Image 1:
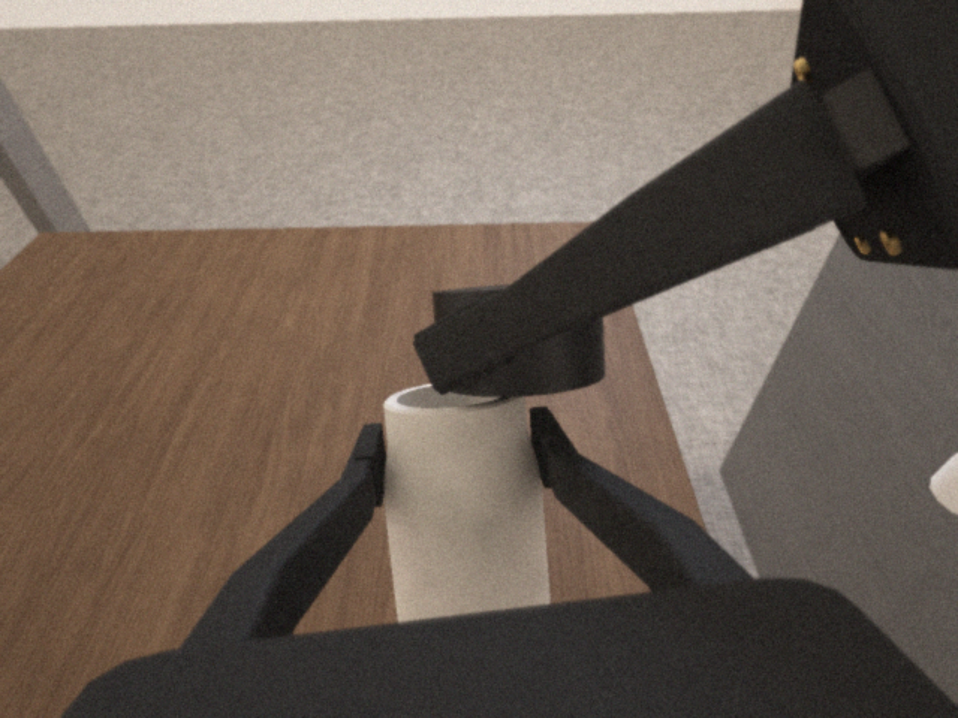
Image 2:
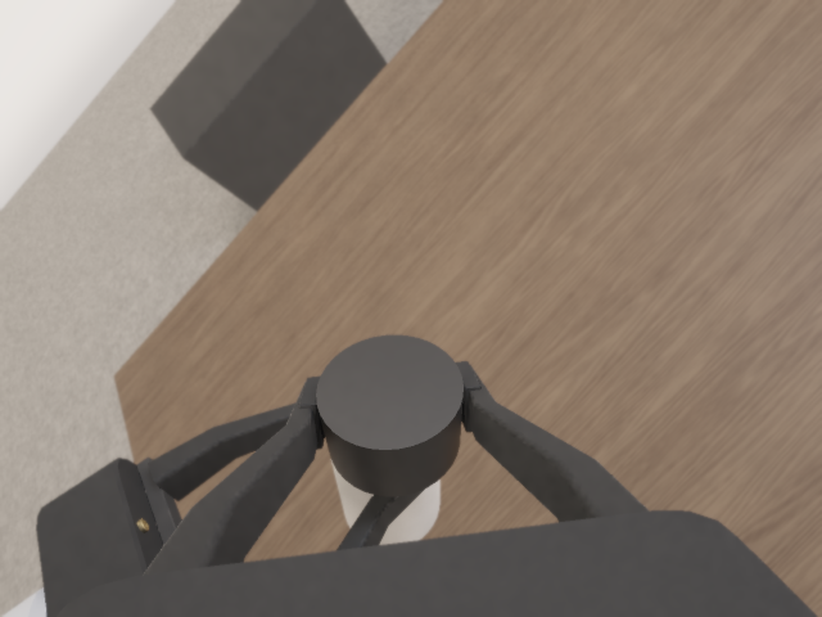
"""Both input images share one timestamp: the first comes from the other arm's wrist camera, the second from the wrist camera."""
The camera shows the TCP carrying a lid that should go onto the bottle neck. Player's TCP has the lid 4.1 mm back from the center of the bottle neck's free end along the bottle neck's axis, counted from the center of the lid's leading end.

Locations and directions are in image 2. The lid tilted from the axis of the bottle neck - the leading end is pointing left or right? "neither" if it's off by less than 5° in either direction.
neither
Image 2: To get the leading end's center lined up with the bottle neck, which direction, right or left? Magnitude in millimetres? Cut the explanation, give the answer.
Left, 4.0 mm
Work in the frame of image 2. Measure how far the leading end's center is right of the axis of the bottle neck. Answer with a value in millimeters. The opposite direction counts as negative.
4.0
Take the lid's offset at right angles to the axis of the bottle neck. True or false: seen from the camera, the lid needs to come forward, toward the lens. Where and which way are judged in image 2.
False
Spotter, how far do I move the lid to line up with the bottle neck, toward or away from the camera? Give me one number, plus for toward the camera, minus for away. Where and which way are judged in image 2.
-21.0 mm
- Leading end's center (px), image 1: (521, 378)
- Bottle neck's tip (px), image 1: (454, 393)
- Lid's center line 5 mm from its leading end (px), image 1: (520, 361)
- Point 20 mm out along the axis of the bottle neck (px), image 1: (447, 328)
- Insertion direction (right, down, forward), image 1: [0.09, 0.99, 0.14]
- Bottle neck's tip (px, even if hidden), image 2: (380, 397)
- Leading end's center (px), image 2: (394, 434)
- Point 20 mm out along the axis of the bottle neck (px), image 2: (376, 363)
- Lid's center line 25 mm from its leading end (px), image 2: (390, 389)
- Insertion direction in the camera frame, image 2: [0.03, 0.78, 0.62]
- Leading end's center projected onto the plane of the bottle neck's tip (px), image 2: (395, 440)
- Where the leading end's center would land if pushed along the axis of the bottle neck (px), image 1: (522, 391)
